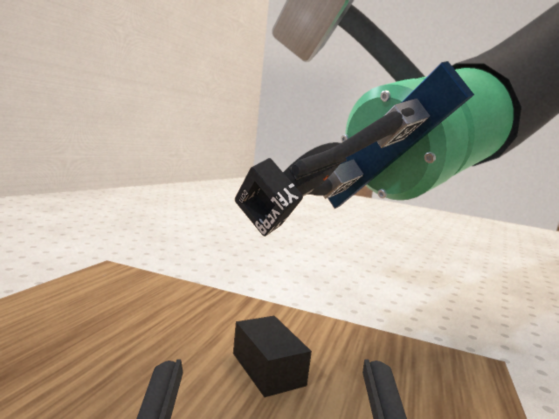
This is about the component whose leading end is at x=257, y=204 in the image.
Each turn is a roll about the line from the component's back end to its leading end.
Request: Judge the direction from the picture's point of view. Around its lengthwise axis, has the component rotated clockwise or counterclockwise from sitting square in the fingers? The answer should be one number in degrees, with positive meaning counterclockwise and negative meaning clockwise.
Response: 3.8
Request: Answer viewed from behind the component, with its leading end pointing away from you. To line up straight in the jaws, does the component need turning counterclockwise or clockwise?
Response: Counterclockwise
